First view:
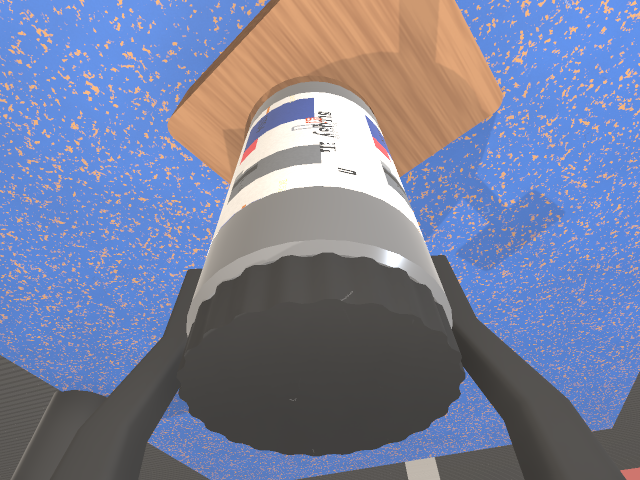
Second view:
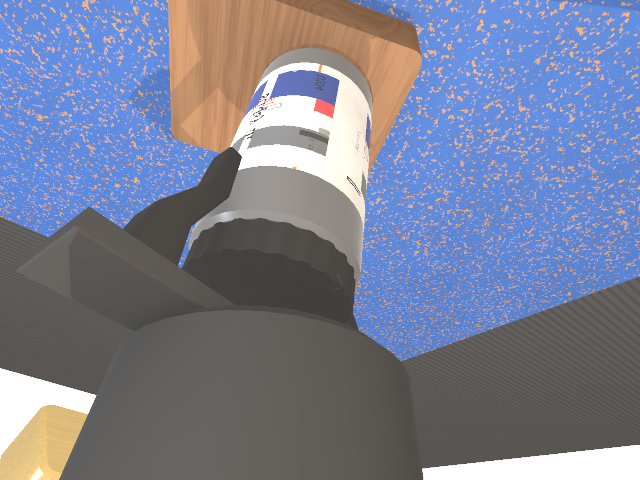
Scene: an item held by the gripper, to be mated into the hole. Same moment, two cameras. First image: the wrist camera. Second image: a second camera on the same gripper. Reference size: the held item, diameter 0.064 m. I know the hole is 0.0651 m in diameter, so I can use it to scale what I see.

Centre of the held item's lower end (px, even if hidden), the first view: (314, 150)
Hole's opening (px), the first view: (312, 145)
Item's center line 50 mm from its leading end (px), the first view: (316, 207)
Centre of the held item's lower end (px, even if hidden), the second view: (314, 105)
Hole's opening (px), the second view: (315, 104)
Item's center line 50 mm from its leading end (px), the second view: (300, 163)
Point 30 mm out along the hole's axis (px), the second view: (308, 134)
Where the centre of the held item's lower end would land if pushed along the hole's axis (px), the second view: (315, 102)
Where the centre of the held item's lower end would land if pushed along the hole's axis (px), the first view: (314, 147)

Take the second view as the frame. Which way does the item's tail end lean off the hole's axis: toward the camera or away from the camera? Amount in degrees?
Away, 3°

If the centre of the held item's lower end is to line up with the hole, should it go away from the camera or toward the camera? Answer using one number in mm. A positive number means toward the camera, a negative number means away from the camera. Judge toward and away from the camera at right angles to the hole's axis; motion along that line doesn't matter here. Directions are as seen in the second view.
-1.4

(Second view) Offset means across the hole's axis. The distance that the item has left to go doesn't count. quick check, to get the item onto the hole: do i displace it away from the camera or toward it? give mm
away from the camera, 1.4 mm

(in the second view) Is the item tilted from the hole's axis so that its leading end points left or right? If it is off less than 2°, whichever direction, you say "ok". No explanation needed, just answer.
ok

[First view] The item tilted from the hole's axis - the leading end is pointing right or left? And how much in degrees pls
Right, 1°

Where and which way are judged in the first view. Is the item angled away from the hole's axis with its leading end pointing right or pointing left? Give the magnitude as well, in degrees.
Right, 1°
